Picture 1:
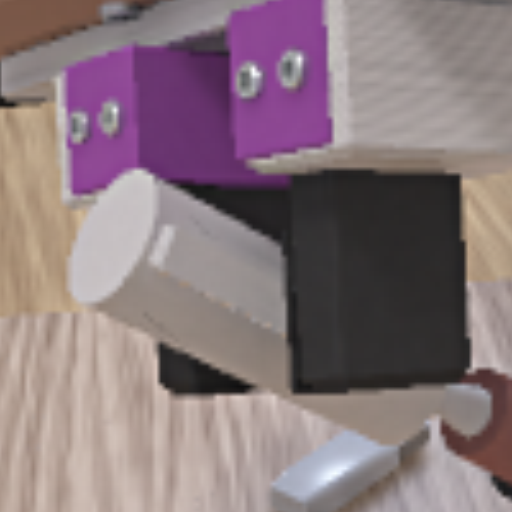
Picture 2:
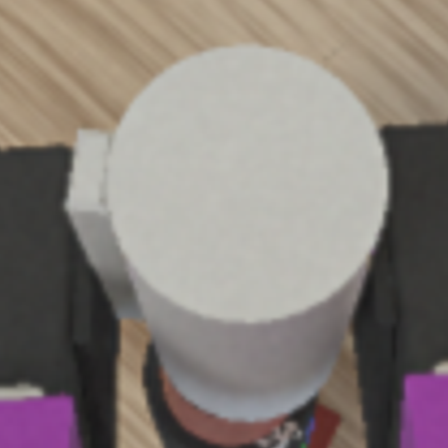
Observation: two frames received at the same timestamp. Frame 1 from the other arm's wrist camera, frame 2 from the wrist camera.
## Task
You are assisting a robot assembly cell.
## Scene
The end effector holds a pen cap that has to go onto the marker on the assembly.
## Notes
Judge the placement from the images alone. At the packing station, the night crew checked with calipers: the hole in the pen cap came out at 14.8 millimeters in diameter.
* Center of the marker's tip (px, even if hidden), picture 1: [433, 393]
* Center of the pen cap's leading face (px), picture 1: [406, 386]
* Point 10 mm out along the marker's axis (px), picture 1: [378, 369]
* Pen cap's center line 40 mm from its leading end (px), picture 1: [166, 264]
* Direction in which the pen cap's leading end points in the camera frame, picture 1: [0.71, 0.35, 0.62]
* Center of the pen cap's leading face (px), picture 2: [248, 321]
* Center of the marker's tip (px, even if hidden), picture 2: [227, 331]
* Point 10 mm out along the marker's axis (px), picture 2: [225, 305]
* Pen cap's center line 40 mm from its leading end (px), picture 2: [246, 210]
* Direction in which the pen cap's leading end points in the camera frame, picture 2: [0.02, 0.43, 0.90]
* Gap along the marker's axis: 3.3 mm
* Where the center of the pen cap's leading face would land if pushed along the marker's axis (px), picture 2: [248, 329]
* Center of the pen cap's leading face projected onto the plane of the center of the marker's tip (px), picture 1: [423, 394]
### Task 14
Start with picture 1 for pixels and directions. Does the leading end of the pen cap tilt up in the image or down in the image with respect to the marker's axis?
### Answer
Down
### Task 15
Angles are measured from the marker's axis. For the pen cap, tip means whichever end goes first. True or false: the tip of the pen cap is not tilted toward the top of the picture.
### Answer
True
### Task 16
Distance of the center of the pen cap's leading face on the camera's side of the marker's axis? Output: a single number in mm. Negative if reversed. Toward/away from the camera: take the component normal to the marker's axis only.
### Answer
-1.8
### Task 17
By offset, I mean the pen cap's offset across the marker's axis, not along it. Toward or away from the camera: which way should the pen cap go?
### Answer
Toward the camera
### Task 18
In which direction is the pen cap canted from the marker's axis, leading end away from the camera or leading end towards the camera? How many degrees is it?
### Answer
Towards, 0.7 degrees
